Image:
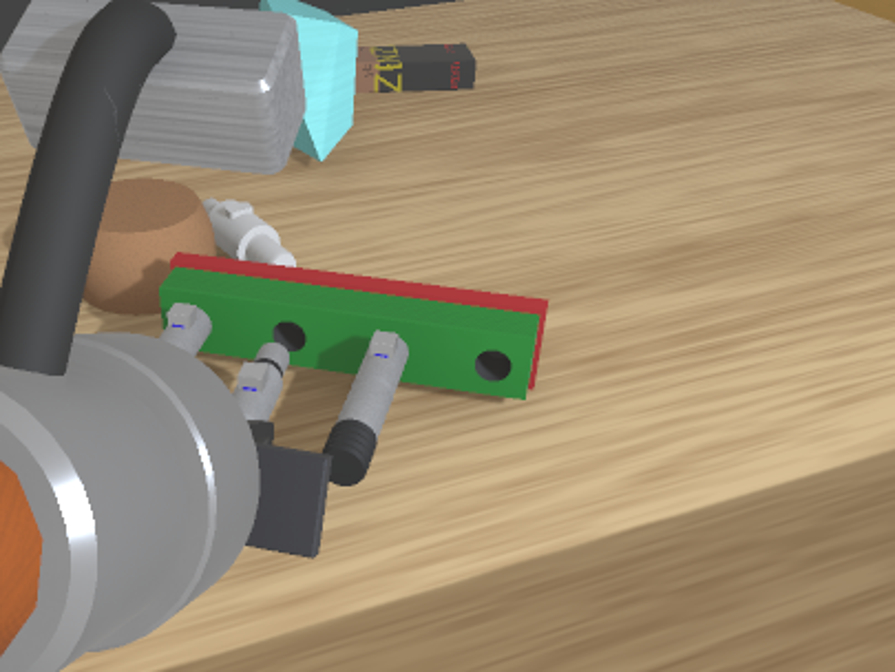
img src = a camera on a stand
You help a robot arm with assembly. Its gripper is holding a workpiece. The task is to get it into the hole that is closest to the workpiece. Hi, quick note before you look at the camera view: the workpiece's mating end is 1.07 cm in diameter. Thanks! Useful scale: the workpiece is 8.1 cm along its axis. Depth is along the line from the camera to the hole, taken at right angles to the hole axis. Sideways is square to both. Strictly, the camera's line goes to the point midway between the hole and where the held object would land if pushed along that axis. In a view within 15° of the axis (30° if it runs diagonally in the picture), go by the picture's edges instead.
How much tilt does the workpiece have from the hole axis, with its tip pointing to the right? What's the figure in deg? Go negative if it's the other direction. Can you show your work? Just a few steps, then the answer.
Tip at [274, 355]
30 mm back along its center line: [249, 408]
If it were straight, that would be at [247, 405]
The difference has a component of 3.6 px to the right
At about 3.22 px/mm, that's 3.6 / 3.22 = 1.1 mm
Its rear end leans asin(1.1 / 30) = 2° that way, so its tip points to the left
Final answer: -2
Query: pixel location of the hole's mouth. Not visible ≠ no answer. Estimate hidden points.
[289, 336]
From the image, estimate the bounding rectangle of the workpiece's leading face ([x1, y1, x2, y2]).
[260, 342, 289, 368]
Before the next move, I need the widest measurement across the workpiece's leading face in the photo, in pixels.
31
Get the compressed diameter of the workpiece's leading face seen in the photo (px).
24
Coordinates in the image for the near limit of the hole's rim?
[296, 323]
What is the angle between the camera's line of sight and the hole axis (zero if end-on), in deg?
35
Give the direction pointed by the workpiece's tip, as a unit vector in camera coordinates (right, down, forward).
[0.25, -0.64, 0.72]
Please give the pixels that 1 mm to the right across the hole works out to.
2.9
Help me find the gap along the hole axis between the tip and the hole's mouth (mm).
17.5
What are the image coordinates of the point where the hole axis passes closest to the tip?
[274, 363]
